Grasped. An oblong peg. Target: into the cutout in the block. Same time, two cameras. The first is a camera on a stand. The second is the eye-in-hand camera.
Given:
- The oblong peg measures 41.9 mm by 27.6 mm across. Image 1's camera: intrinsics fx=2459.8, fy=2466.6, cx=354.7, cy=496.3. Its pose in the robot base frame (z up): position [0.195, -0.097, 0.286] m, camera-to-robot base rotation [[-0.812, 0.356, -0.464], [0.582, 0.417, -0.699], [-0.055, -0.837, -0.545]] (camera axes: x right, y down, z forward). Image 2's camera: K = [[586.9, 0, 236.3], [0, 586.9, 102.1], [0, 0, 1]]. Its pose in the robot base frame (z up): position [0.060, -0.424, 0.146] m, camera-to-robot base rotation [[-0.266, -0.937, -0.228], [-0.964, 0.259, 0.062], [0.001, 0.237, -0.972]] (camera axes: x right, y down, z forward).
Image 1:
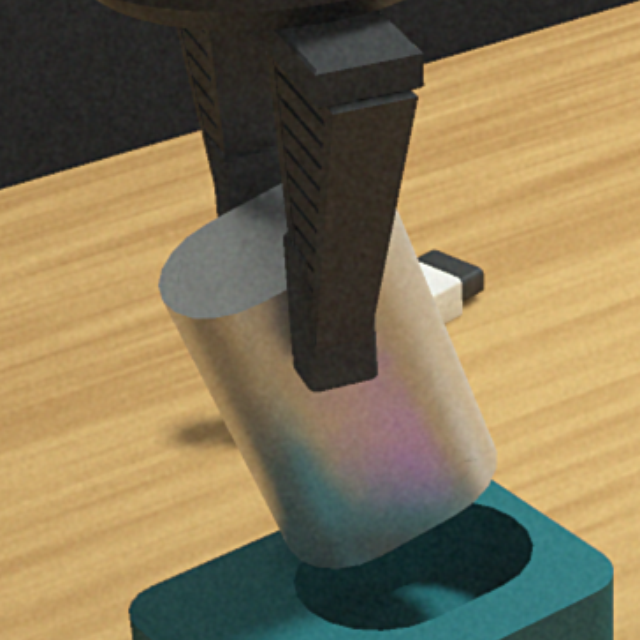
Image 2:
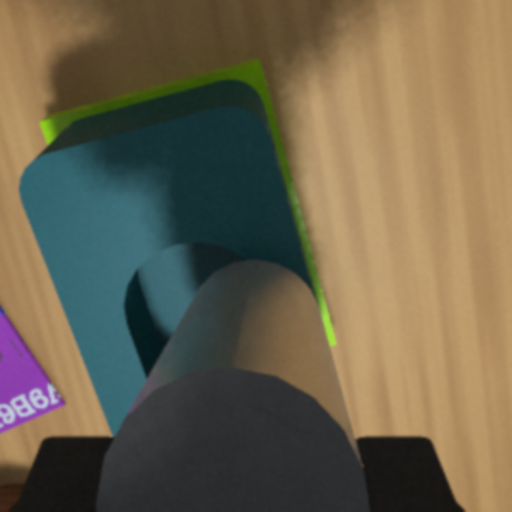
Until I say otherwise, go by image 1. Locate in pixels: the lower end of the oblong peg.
(390, 492)
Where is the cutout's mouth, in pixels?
(414, 563)
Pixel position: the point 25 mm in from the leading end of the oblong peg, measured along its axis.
(344, 394)
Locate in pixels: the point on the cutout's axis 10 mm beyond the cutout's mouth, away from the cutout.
(411, 517)
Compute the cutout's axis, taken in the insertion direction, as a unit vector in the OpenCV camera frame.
[0.06, 0.84, 0.55]
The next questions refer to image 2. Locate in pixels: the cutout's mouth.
(206, 337)
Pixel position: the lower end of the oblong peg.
(254, 365)
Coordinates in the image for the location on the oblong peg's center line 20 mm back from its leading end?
(249, 408)
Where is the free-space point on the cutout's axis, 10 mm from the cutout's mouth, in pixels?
(204, 368)
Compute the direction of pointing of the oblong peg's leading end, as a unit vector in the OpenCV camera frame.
[0.07, 0.08, 0.99]
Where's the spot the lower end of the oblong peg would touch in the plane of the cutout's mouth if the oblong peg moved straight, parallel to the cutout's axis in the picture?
(253, 336)
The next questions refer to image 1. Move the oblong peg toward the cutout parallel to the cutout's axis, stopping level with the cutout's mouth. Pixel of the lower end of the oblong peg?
(392, 535)
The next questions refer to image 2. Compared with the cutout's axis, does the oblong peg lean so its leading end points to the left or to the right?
right
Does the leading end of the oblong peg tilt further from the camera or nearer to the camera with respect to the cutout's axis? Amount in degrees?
18.5° further
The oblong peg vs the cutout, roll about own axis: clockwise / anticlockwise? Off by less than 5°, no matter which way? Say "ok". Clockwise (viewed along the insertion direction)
clockwise
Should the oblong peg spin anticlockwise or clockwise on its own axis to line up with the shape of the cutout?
anticlockwise
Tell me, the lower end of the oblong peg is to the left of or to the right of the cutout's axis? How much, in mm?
10 mm right
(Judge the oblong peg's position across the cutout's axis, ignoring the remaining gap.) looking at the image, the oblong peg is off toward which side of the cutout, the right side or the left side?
the right side
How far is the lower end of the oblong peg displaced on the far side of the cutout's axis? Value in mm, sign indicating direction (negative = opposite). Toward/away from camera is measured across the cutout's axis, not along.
-1
